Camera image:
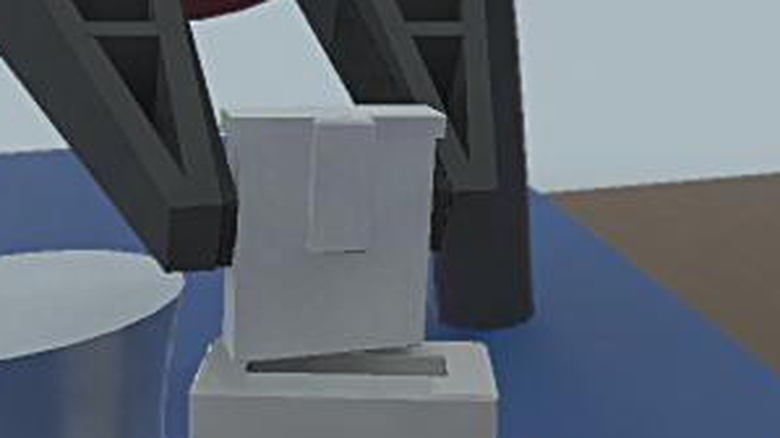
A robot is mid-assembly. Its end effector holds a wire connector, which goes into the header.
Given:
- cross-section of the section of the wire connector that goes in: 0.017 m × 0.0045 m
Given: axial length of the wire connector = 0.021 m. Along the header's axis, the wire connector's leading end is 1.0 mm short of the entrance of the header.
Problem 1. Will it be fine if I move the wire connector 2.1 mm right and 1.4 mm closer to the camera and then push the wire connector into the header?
Not yet. Roll the wire connector 20° clockwise, as seen from its back end. Then make that move, and slide it straight in.
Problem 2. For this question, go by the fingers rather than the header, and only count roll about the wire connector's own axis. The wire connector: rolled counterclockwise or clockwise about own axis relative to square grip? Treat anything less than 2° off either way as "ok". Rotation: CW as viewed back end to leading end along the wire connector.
ok
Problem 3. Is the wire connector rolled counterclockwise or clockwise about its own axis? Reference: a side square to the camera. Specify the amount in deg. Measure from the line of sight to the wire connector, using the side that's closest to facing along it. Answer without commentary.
17° counterclockwise
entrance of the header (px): [347, 363]
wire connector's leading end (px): [323, 346]
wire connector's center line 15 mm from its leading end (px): [331, 180]
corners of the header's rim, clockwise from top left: [251, 351], [444, 356], [447, 376], [244, 372]
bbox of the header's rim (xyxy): [244, 351, 447, 376]
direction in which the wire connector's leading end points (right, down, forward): [-0.06, 0.99, 0.16]
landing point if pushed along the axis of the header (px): [323, 357]
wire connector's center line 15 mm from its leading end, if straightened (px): [327, 179]
